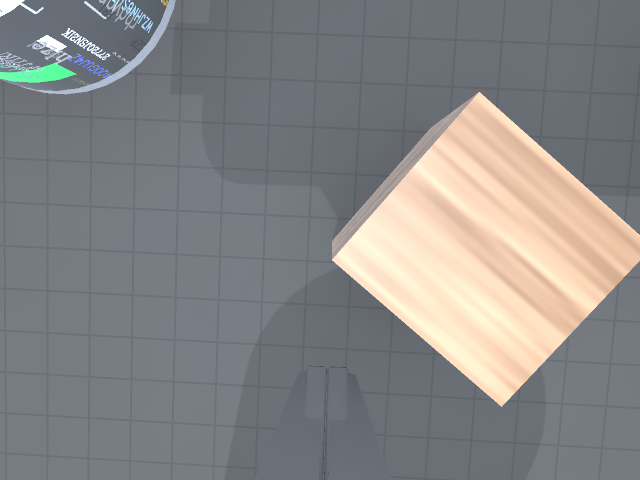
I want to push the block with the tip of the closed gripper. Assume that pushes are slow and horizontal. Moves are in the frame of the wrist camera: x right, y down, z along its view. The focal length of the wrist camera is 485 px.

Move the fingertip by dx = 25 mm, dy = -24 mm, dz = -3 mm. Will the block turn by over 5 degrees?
No

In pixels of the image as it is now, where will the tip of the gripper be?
(431, 278)

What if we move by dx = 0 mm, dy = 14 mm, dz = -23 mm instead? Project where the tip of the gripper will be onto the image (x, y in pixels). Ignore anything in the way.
(328, 476)
